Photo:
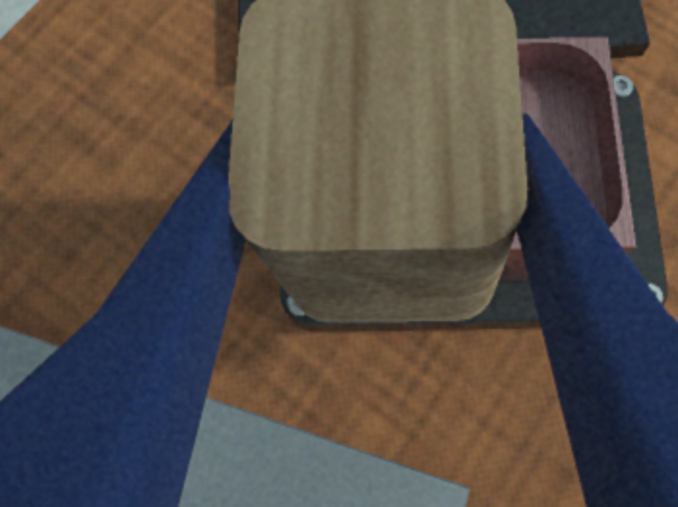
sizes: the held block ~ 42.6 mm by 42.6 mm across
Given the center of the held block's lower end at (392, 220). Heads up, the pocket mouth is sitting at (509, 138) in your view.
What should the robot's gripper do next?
Swing the held block's top 3° right, pivoting on its lower end. Shift the held block 21 mm right and 28 mm away from the camera. Then slide it straight in.
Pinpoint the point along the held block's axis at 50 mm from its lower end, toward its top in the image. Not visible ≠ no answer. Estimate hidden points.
(381, 138)
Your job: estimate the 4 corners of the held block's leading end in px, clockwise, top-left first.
(297, 129), (487, 125), (497, 320), (289, 323)
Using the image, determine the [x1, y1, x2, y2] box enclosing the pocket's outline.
[401, 42, 629, 244]
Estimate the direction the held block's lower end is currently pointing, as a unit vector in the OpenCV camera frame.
[0.03, 0.40, 0.91]
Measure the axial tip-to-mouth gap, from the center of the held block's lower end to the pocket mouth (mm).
7 mm
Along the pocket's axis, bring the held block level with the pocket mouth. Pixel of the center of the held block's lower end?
(392, 228)
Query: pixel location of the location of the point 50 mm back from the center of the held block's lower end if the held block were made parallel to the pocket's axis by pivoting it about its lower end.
(395, 137)
